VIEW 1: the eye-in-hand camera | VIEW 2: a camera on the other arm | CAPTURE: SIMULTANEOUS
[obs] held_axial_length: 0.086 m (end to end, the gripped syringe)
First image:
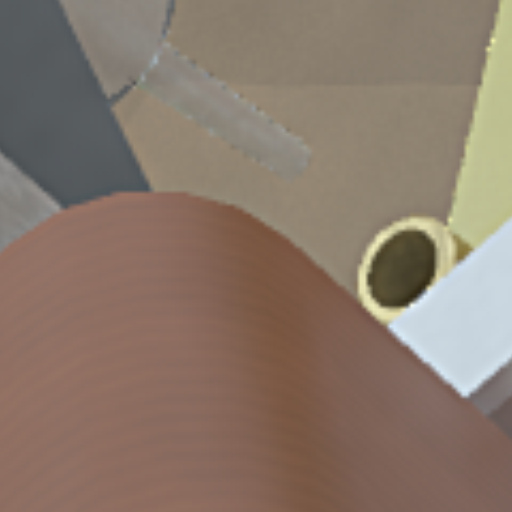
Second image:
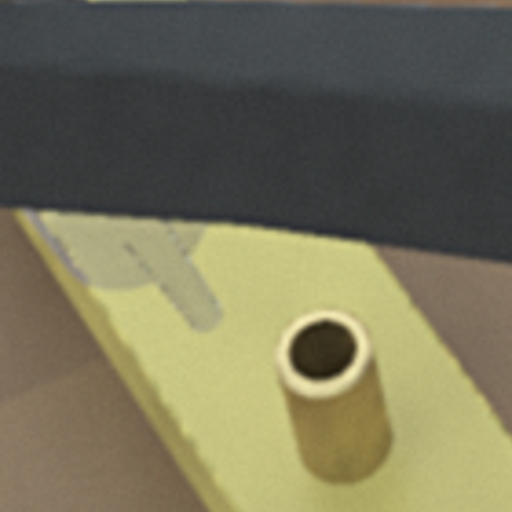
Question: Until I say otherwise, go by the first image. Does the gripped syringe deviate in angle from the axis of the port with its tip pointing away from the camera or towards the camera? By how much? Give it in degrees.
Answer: Towards, 10°

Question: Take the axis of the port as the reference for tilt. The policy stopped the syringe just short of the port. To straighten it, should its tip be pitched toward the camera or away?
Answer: Its tip should be pitched away from the camera.

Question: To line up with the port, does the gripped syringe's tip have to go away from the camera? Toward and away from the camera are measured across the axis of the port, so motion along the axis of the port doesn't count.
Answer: No

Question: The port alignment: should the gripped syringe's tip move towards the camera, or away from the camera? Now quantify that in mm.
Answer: Towards, 9.5 mm

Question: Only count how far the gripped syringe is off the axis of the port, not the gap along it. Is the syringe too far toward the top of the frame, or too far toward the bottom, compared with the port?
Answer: Too far toward the top
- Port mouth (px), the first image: (402, 268)
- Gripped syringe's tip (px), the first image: (296, 162)
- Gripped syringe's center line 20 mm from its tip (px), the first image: (99, 28)
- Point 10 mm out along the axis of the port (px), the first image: (319, 207)
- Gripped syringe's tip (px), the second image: (206, 316)
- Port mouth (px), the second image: (322, 350)
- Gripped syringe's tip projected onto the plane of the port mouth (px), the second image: (215, 348)
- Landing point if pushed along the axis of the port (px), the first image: (341, 195)
